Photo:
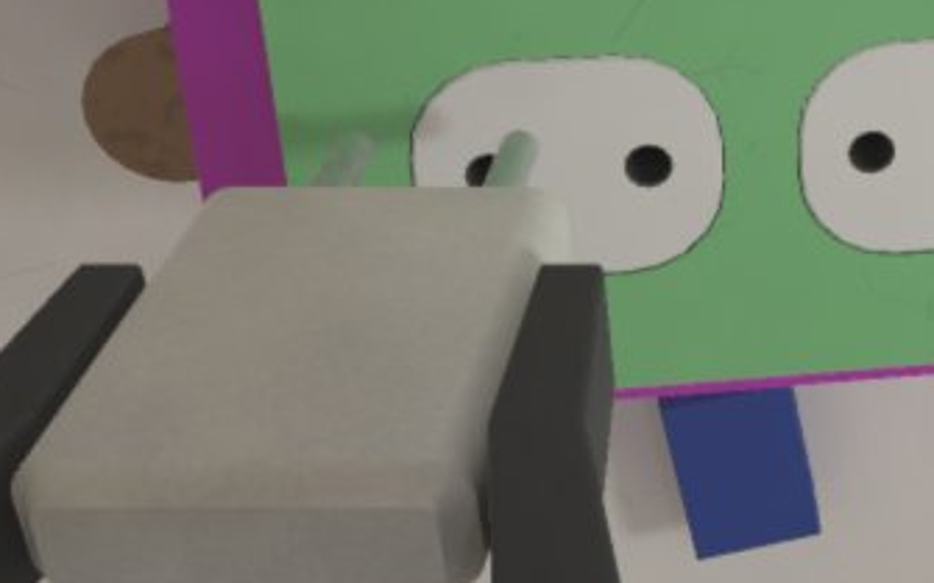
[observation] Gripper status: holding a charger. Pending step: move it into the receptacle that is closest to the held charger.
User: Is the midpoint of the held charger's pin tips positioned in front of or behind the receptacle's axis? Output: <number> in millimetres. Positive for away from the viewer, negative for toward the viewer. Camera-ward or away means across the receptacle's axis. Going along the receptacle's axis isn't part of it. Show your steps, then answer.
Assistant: Tip at [439, 144], receptacle at [569, 170]
Gap along the axis ≈ 6.5 mm
Pushed straight in, it lands at [445, 119]
Its miss has a component of 33.1 px toward the viewer
Scale that way ≈ 7.45 px/mm
Offset = 33.1 / 7.45 = 4.4 mm
Final answer: -4.4
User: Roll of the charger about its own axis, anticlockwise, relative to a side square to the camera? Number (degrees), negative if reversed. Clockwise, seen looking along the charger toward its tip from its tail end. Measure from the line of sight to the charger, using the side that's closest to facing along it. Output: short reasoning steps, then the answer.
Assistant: Across its tip, its midline runs from [338, 144] to [539, 144]
Square to the camera, that would run from [343, 102] to [532, 185]
So it's rolled about 29° anticlockwise
Final answer: 29
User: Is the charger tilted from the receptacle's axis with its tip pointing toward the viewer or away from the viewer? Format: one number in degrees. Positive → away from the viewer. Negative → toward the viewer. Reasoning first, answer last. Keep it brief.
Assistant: Tip at [439, 144]
50 mm back along its center line: [296, 435]
If it were straight, that would be at [374, 401]
The difference has a component of 45.5 px away from the viewer
At about 9.52 px/mm, that's 45.5 / 9.52 = 4.8 mm
Its tail end leans asin(4.8 / 50) = 6° that way, so its tip points toward the viewer
Final answer: -6
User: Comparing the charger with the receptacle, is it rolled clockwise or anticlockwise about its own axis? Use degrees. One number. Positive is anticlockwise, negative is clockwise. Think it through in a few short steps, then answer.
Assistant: Across its tip, its midline runs from [338, 144] to [539, 144]
Matched to the receptacle, that would run from [338, 143] to [540, 145]
So it's rolled about 1° anticlockwise
Final answer: 1
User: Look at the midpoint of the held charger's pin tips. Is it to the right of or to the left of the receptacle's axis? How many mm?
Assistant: left, 15.4 mm
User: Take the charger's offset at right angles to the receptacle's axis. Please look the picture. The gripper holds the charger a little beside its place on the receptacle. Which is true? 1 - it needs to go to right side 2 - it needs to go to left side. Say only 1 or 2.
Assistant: 1
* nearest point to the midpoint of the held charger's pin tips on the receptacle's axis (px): [567, 196]
